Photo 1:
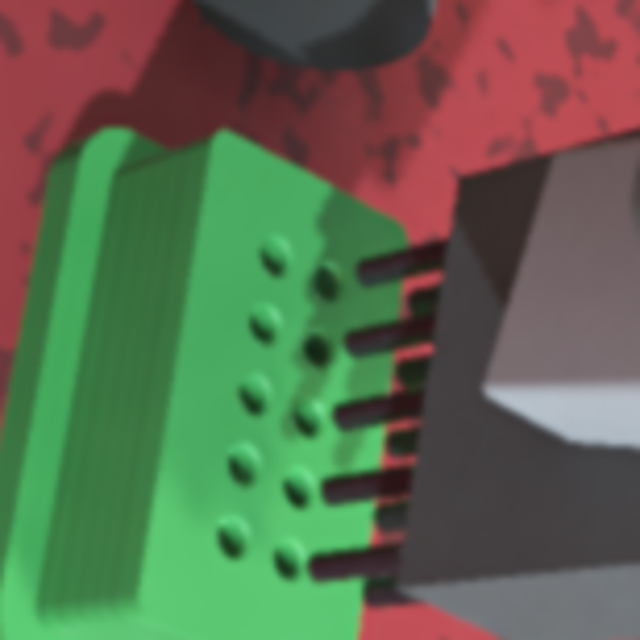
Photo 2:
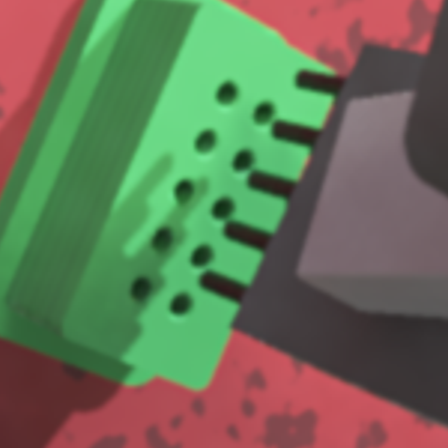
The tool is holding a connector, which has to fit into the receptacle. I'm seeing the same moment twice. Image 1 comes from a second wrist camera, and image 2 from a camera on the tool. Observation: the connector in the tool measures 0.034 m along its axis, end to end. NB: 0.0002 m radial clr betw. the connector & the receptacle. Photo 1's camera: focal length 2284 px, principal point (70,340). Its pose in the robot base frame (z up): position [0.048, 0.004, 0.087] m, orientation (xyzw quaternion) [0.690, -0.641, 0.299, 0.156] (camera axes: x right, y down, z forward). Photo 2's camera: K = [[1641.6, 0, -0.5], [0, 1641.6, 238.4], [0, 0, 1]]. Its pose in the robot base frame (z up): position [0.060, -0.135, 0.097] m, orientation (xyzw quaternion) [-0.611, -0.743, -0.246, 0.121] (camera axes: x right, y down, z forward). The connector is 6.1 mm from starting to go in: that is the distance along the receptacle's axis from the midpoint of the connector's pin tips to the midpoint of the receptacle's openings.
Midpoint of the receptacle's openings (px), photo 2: (204,201)
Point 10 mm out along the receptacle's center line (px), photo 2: (299,234)
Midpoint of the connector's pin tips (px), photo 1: (368,431)
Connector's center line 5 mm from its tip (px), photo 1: (454,416)
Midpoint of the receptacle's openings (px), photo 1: (282,406)
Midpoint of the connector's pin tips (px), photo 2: (274,190)
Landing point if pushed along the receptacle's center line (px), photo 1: (275,448)
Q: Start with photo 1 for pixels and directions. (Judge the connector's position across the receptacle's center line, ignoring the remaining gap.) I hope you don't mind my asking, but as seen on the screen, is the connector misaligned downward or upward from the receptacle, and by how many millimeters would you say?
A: Downward, 1.9 mm
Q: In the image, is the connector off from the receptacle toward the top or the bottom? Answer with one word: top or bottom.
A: bottom
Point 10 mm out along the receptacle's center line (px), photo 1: (439,373)
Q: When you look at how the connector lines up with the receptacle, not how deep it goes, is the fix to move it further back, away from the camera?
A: Yes
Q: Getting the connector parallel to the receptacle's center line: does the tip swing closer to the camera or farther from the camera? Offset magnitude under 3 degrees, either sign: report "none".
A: none
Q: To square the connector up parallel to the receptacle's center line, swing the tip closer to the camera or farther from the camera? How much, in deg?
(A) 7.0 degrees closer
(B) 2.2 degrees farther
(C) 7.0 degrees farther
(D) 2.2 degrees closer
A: B
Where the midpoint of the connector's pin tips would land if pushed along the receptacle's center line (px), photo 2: (217,172)
